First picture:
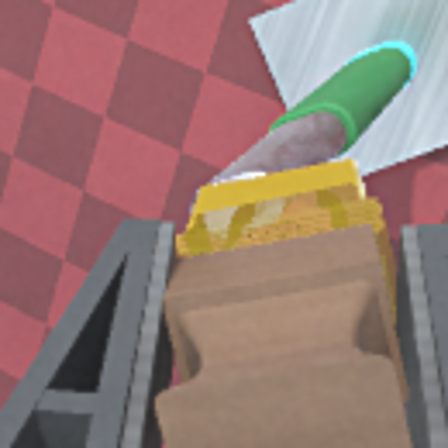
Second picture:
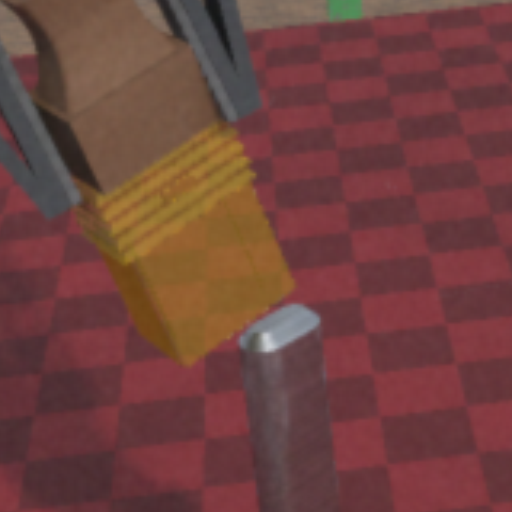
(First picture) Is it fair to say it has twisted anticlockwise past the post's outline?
No
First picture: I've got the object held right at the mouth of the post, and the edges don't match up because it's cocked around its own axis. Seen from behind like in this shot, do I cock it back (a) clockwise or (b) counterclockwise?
b
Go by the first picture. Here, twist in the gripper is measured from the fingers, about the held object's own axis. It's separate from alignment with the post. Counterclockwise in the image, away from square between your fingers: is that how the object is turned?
Yes
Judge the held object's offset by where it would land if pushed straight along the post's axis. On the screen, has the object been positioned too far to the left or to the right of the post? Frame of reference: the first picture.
It has been positioned too far to the right.
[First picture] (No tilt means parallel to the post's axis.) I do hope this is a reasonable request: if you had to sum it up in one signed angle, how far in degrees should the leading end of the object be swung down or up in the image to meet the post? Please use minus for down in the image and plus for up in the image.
+3°
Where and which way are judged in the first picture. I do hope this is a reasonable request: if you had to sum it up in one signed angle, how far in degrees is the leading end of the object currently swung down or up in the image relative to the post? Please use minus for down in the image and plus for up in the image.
-3°
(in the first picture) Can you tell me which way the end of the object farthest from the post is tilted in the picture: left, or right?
Right
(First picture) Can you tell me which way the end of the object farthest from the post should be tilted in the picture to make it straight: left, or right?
Left
